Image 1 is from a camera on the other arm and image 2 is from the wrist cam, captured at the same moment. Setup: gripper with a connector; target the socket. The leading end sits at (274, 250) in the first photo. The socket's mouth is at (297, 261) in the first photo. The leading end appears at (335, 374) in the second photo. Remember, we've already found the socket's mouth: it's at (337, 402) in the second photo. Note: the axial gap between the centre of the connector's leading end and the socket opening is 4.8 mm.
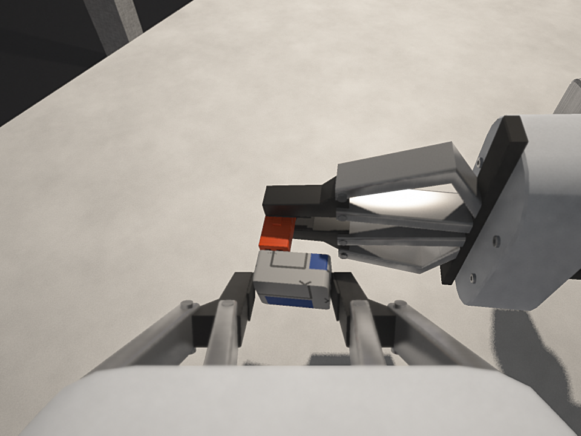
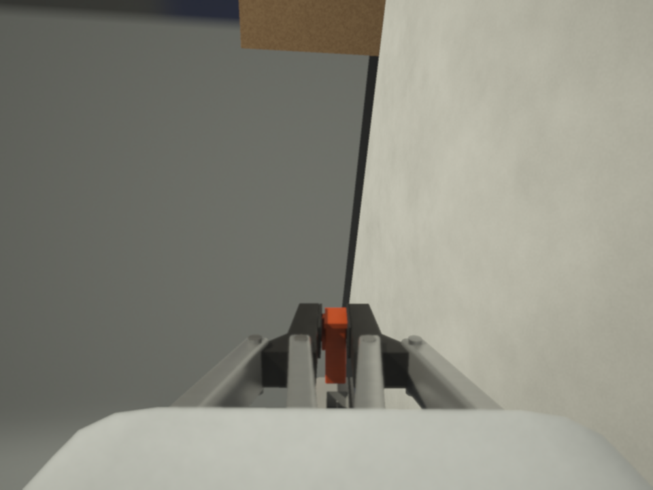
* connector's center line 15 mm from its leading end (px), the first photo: (279, 226)
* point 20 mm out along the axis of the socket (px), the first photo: (303, 227)
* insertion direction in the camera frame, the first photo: [-0.15, 0.81, -0.56]
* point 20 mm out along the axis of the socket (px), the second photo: (337, 356)
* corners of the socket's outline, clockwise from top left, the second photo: (326, 391), (347, 391), (349, 414), (325, 414)
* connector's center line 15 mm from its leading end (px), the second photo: (335, 341)
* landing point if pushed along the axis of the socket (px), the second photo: (335, 384)
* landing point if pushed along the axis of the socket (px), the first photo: (272, 259)
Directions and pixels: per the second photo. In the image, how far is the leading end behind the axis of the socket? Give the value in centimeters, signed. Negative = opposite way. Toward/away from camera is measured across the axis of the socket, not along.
+1.26
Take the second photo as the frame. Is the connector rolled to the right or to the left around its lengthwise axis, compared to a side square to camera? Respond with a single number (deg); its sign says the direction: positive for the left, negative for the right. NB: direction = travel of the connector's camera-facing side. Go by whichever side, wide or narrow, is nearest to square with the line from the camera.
-1
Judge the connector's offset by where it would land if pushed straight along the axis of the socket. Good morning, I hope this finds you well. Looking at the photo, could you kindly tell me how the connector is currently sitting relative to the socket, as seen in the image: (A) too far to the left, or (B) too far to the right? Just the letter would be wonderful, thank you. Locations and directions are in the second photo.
A
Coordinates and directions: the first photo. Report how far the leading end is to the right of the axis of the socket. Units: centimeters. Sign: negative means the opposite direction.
-1.25
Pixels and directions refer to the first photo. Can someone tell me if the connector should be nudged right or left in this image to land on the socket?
It should be nudged right.
